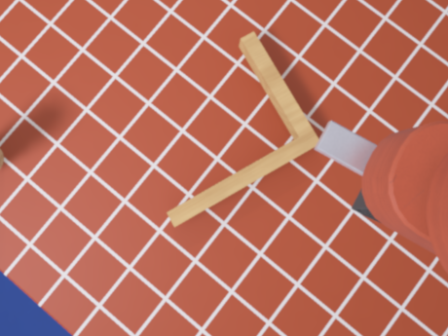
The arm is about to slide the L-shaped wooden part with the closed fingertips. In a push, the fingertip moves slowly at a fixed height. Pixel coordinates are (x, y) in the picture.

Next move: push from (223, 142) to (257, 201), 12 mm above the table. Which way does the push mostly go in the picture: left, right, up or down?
down

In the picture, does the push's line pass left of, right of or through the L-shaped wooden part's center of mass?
Left of it

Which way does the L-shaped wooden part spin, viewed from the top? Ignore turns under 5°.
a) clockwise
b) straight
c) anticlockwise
c
